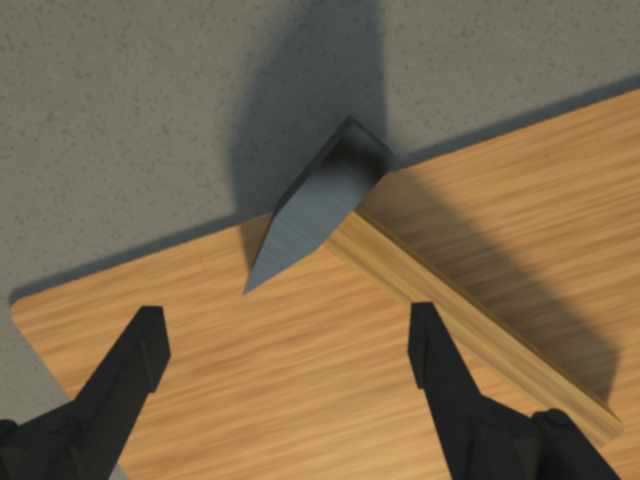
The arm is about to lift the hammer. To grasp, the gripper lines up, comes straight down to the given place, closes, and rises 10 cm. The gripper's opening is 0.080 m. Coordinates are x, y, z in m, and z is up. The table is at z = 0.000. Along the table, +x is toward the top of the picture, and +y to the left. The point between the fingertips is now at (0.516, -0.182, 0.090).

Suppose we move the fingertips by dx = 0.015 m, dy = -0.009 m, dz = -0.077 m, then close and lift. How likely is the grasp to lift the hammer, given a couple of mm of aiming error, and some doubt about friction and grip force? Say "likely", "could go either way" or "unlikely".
could go either way

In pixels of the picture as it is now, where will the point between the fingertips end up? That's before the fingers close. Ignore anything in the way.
(314, 207)

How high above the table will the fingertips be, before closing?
0.013 m
